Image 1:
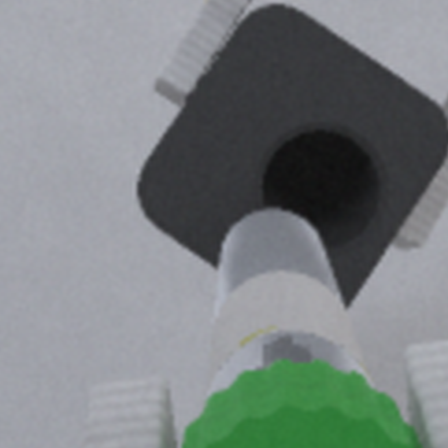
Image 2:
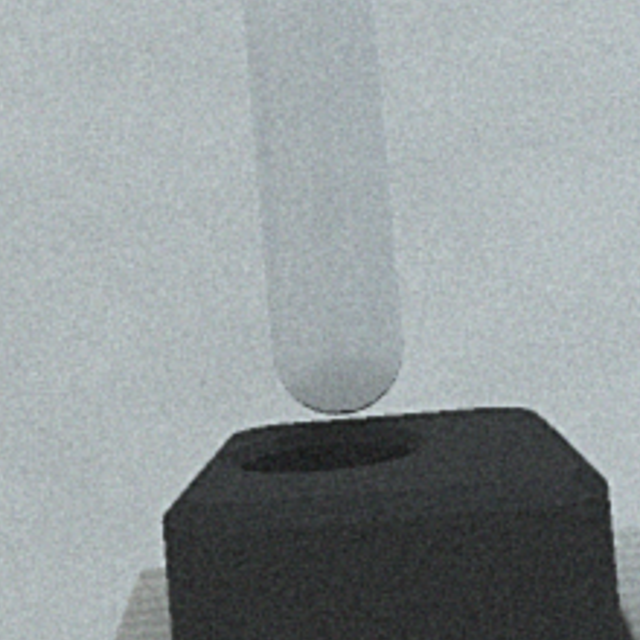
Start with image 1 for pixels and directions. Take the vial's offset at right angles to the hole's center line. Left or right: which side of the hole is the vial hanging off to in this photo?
left
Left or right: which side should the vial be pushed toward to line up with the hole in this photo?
right
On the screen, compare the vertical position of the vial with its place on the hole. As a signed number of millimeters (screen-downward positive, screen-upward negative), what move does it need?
-10.3 mm
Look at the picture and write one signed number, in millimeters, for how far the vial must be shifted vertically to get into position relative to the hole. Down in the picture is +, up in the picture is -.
-10.3 mm
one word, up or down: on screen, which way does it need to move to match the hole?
up
